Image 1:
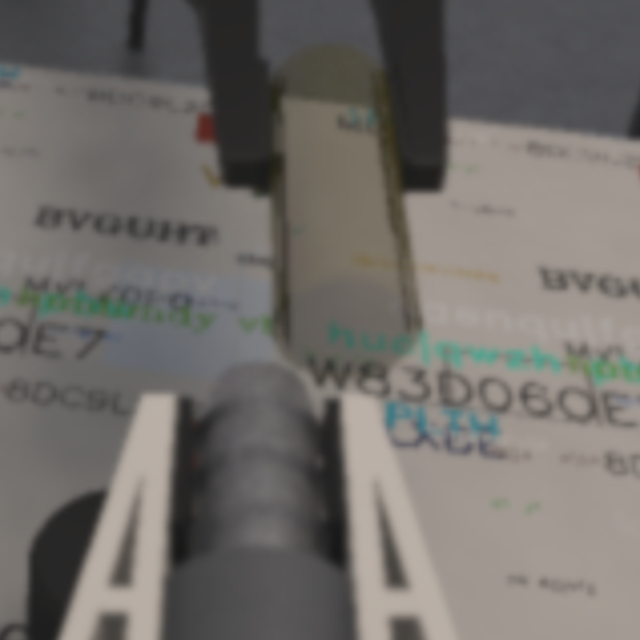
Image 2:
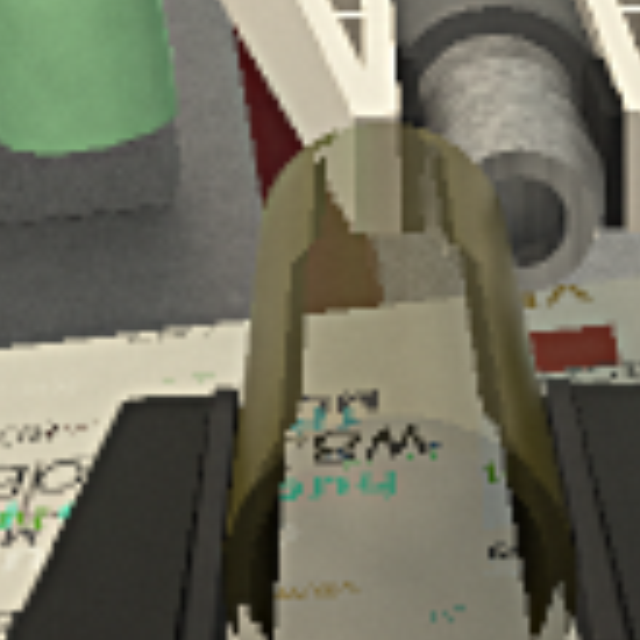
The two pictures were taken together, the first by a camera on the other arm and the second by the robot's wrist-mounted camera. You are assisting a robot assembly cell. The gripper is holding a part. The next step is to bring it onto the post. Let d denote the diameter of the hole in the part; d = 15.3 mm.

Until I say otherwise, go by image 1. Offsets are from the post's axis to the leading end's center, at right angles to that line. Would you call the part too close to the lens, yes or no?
Yes

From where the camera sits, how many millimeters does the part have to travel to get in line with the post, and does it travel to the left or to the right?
10.7 mm, to the left

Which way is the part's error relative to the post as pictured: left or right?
Right
